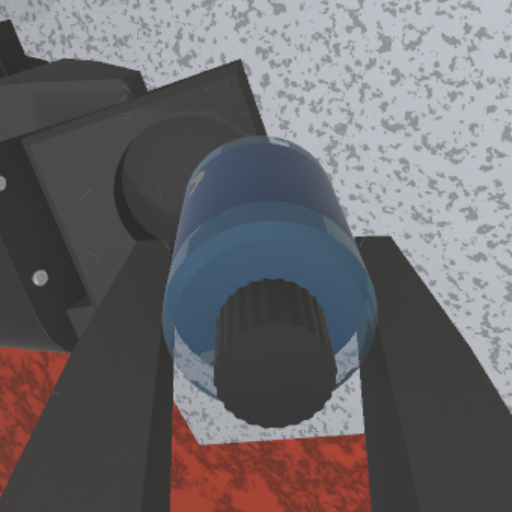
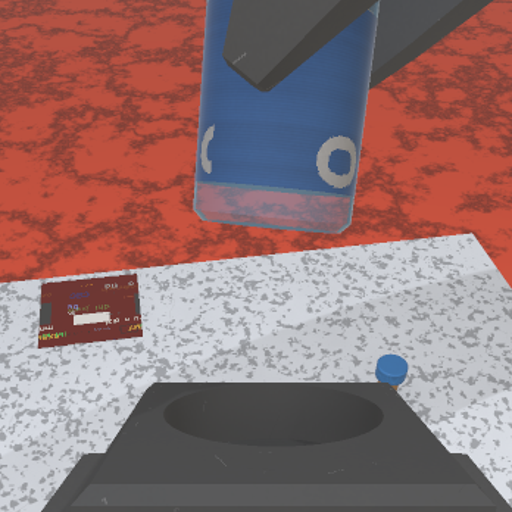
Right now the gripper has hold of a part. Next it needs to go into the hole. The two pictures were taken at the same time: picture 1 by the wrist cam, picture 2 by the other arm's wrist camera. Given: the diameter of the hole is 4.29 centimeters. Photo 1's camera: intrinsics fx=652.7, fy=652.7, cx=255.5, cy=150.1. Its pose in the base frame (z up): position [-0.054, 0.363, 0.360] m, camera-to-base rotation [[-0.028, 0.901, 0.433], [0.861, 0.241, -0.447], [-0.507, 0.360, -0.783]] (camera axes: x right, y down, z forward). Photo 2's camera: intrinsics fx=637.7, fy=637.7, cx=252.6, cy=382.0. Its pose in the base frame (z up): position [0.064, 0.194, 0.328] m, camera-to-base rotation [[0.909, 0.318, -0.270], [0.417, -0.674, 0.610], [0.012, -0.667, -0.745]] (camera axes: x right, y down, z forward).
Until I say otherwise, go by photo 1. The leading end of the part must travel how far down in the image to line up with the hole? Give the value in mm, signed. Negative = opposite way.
6.3
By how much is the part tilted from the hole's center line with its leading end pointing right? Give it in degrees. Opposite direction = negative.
0
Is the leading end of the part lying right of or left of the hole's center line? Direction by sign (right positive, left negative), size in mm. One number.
17.9
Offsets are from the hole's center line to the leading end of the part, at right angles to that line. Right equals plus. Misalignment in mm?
17.9 mm
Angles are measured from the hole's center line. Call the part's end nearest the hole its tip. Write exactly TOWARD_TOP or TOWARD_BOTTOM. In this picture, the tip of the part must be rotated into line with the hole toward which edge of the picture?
TOWARD_BOTTOM
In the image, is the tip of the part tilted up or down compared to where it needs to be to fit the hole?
up
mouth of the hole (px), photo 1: x=190, y=191
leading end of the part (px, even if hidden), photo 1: x=259, y=204
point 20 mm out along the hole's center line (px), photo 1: x=185, y=212
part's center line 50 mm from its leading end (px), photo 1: x=270, y=327
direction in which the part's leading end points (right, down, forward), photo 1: [-0.03, -0.29, 0.96]
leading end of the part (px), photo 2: x=270, y=226
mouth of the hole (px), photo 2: x=272, y=410
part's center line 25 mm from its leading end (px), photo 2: x=283, y=99
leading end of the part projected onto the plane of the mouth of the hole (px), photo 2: x=269, y=386
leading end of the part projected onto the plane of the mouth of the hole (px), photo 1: x=255, y=168
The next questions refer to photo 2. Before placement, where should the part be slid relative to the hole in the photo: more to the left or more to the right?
It should be slid more to the right.
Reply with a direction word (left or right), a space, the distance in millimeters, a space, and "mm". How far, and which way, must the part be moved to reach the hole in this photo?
right 0.7 mm
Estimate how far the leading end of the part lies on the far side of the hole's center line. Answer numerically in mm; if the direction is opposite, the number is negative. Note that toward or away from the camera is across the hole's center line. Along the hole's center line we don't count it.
19.0
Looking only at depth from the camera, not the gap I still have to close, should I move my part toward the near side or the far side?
Toward the near side.
